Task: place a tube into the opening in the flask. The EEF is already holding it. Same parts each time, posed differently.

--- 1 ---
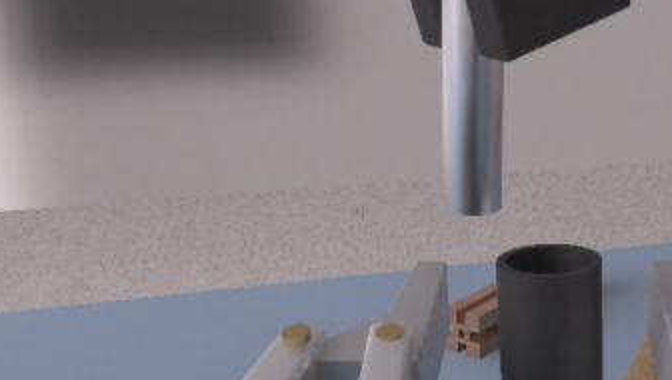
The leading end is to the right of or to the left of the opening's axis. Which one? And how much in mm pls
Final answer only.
left, 13 mm
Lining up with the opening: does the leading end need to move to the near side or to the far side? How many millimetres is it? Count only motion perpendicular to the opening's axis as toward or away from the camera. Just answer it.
far side, 5 mm
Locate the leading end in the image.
(472, 206)
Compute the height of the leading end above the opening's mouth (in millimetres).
11 mm

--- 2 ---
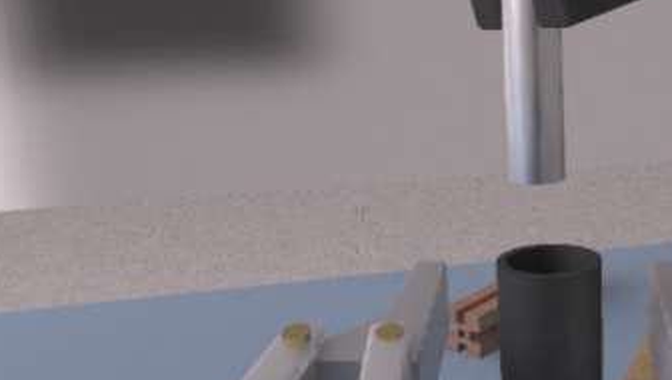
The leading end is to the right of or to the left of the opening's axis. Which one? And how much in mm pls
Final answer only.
left, 2 mm
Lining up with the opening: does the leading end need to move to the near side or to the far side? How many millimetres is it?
far side, 1 mm
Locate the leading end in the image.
(537, 178)
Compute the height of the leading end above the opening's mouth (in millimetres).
15 mm

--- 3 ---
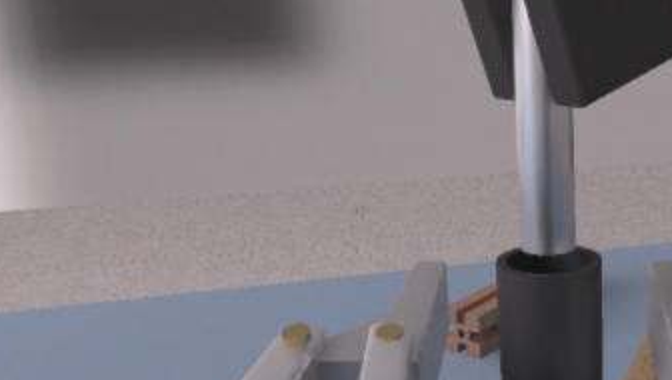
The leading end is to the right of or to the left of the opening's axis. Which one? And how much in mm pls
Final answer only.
0 mm
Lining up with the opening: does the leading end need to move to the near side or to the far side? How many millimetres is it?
0 mm
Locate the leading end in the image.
(548, 246)
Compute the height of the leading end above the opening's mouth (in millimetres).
2 mm
